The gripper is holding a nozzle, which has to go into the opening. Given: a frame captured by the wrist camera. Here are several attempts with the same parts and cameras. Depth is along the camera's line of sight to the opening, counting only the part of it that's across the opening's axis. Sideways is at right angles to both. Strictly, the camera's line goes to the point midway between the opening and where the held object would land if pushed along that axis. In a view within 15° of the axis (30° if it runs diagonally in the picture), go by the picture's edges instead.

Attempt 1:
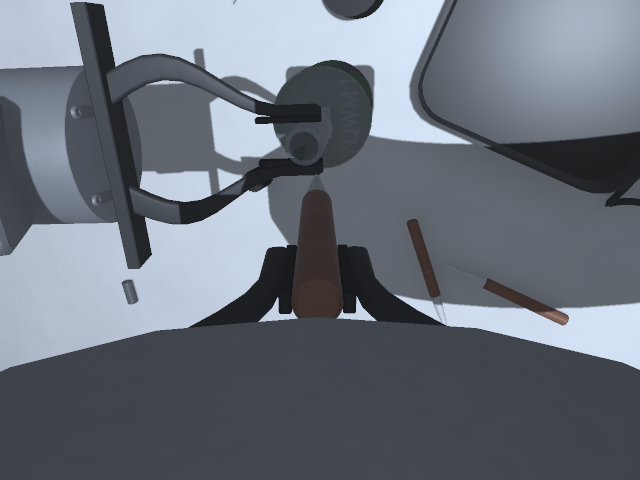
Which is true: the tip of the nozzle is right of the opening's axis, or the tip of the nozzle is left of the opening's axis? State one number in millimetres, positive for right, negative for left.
9.9

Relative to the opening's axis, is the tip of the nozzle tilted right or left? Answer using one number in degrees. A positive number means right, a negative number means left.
-4.2

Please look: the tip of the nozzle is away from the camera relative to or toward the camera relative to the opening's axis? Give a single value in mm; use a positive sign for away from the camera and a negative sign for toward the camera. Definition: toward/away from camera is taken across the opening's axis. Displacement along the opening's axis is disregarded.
8.2

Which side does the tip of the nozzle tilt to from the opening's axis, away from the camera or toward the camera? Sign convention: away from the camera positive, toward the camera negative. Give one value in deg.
6.3
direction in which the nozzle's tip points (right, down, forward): [-0.01, -0.34, 0.94]

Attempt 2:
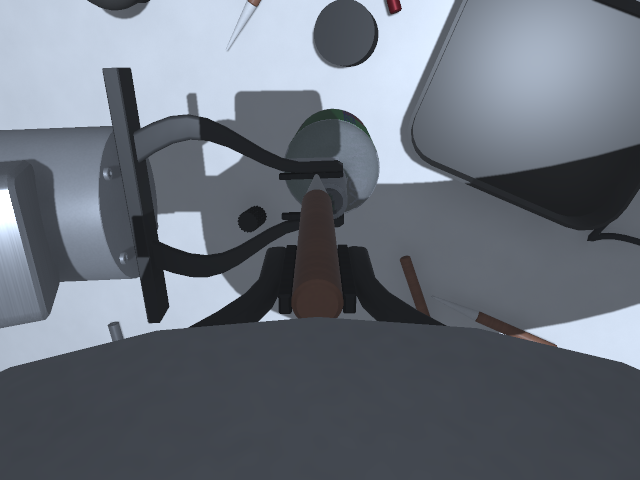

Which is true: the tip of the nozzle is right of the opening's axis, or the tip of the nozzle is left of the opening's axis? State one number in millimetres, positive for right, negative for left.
-5.0

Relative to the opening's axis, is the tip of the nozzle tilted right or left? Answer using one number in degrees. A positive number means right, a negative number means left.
-2.6

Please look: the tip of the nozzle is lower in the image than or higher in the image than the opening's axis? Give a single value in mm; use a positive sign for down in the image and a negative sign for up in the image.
-10.5

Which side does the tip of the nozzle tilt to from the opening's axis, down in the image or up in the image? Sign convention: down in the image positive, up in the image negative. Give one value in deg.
0.4
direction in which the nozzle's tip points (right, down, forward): [-0.01, -0.34, 0.94]

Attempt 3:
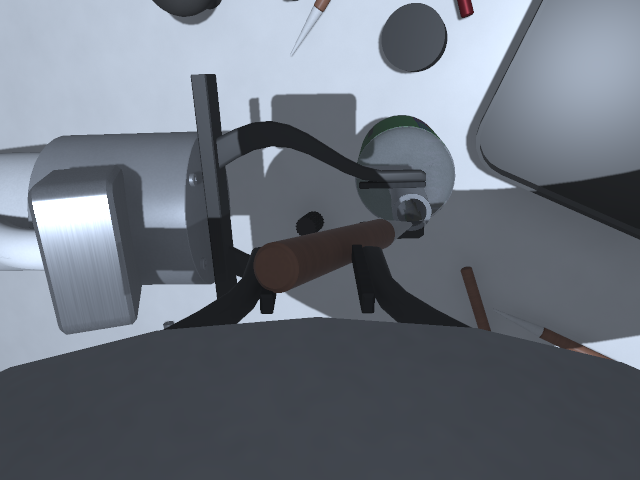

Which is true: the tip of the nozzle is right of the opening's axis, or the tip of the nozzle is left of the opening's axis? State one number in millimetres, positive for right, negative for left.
-1.5

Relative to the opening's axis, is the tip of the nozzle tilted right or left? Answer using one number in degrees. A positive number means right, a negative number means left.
13.1

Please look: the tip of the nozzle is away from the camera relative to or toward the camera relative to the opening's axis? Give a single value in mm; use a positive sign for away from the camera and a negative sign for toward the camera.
4.3

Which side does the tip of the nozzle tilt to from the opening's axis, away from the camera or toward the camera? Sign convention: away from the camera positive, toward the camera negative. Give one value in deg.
16.2
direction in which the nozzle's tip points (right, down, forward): [0.40, -0.10, 0.91]

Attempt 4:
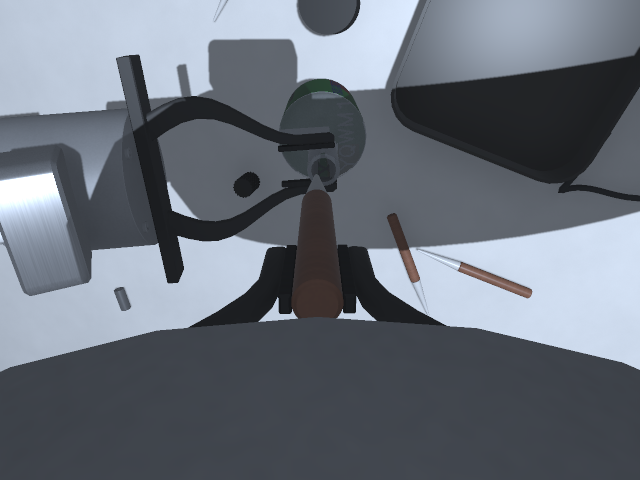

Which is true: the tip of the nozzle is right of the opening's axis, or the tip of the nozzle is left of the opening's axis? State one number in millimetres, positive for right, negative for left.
-3.0

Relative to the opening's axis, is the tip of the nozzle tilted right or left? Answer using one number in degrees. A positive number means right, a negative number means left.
-0.3

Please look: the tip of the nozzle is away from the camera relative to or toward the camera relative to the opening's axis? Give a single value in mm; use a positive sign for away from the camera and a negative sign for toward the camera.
-6.4

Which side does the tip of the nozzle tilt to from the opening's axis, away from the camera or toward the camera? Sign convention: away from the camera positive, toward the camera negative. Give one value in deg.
5.3
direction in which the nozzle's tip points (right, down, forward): [-0.01, -0.34, 0.94]
